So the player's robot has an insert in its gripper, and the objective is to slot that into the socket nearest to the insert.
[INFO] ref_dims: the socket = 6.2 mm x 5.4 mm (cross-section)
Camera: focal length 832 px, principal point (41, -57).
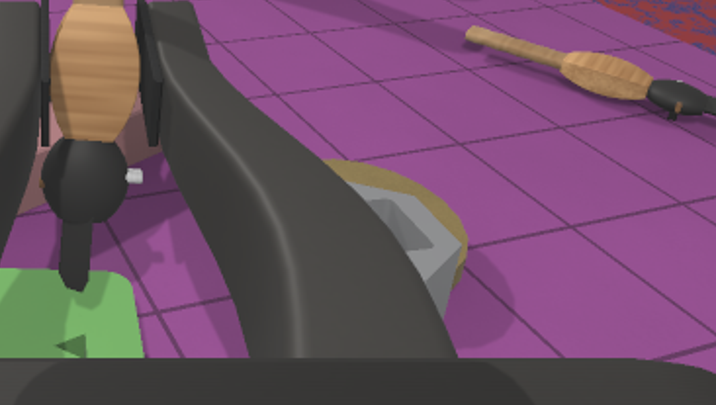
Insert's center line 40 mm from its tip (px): (95, 47)
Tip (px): (76, 288)
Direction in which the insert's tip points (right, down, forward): [-0.08, 1.00, 0.01]
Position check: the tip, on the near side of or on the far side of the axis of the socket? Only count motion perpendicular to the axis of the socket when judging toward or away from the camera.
Far side
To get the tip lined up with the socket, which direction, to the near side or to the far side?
Near side
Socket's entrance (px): (75, 346)
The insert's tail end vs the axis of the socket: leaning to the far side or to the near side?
Far side
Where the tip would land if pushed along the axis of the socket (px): (74, 334)
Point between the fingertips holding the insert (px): (91, 26)
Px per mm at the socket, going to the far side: 4.4
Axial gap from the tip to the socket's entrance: 8.9 mm
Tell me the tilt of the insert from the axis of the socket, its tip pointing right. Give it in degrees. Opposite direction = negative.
-1.2
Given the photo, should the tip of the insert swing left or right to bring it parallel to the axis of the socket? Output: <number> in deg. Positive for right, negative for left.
1.2
